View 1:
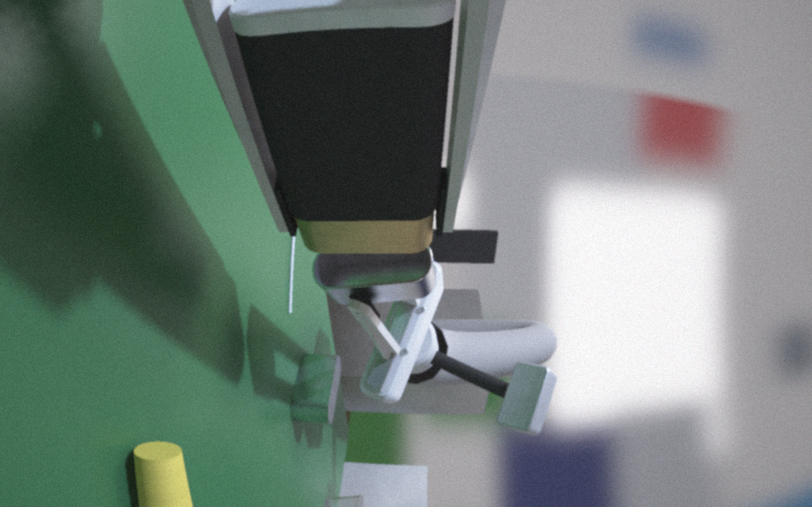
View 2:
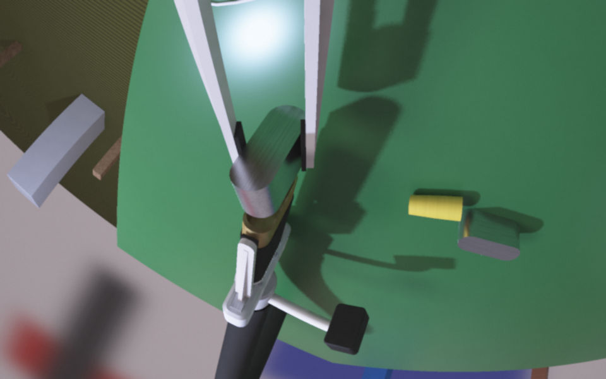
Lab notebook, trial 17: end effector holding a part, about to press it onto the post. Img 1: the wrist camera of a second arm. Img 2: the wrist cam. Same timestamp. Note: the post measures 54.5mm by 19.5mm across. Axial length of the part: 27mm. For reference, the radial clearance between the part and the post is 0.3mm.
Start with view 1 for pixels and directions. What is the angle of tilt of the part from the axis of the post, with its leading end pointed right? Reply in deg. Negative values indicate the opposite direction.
-9
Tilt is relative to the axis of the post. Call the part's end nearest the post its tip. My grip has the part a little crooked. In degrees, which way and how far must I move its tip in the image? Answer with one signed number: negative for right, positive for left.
-9°
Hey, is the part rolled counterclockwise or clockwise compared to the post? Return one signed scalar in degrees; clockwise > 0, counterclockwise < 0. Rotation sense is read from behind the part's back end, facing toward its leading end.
2
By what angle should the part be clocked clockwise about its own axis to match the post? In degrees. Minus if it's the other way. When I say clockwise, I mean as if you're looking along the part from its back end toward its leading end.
-2
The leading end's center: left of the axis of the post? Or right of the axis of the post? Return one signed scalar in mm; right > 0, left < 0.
-0.1
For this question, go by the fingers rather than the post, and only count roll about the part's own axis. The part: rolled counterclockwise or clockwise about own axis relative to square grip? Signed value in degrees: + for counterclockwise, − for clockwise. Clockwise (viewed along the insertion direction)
-25
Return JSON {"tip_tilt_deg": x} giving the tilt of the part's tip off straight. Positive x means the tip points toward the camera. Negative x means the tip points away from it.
{"tip_tilt_deg": 10}
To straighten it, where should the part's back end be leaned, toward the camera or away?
It should be leaned toward the camera.
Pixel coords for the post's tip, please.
(366, 233)
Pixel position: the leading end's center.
(370, 263)
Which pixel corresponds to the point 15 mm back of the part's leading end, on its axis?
(376, 273)
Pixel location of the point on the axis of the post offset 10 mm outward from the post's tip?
(368, 247)
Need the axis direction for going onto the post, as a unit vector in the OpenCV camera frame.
[0.00, -0.55, -0.84]
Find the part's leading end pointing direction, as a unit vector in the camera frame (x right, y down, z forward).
[-0.13, -0.37, -0.92]
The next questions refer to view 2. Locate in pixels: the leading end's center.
(276, 174)
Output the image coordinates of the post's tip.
(271, 196)
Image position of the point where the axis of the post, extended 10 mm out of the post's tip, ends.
(273, 187)
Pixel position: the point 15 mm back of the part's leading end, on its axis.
(273, 158)
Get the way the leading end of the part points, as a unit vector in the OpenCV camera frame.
[0.04, 0.52, 0.85]
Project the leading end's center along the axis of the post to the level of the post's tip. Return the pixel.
(271, 196)
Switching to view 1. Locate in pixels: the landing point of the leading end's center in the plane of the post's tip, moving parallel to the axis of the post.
(366, 233)
